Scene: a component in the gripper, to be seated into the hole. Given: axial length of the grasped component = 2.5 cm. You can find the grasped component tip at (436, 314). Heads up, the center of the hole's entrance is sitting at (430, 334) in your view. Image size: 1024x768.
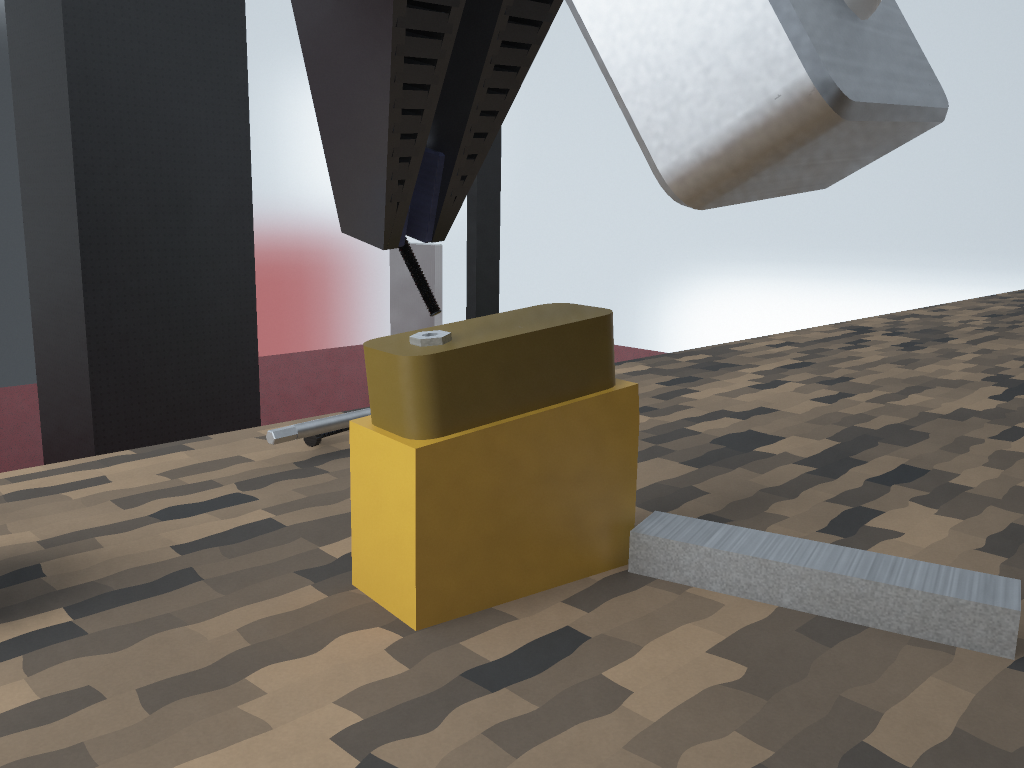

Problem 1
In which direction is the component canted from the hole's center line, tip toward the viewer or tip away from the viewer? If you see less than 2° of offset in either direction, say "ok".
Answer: toward

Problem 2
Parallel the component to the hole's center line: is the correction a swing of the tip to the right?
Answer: no

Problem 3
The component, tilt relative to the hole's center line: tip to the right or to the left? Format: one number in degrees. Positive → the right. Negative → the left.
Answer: 21

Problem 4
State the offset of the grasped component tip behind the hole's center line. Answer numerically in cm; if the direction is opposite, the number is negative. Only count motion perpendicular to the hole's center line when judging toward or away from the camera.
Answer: -0.16

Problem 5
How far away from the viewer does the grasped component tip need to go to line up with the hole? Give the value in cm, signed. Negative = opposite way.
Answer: 0.16

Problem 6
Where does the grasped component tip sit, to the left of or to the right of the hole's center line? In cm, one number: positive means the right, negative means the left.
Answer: 0.17

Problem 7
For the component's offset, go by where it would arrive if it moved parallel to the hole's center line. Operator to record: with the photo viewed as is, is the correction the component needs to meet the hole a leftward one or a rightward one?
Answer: Leftward

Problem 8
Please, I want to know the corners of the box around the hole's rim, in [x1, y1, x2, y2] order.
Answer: [422, 332, 438, 336]

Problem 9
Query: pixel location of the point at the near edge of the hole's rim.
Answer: (430, 336)

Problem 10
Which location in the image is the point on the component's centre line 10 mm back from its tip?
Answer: (416, 273)

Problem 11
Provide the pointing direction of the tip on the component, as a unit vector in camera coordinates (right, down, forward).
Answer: [0.43, 0.90, 0.00]

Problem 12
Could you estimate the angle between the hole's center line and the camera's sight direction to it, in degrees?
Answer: 79

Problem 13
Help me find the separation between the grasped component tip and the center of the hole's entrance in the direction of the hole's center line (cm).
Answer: 0.48

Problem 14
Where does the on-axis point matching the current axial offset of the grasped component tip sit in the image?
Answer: (428, 313)

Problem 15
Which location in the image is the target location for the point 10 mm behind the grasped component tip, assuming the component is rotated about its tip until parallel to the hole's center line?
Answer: (432, 269)

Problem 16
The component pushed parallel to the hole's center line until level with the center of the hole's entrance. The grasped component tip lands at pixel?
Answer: (438, 335)

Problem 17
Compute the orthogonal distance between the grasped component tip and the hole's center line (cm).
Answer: 0.23
